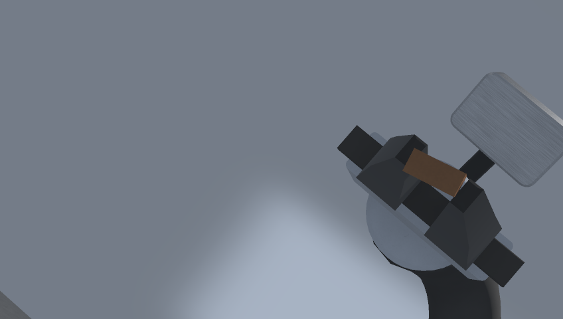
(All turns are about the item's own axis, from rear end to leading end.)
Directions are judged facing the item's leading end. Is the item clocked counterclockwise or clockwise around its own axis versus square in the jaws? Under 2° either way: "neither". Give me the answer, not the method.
Counterclockwise
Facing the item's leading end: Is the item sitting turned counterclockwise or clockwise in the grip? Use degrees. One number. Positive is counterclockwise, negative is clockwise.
+12
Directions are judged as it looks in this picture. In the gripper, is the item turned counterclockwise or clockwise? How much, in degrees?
Counterclockwise, 12°
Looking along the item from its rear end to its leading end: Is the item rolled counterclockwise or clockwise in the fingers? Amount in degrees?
Clockwise, 12°
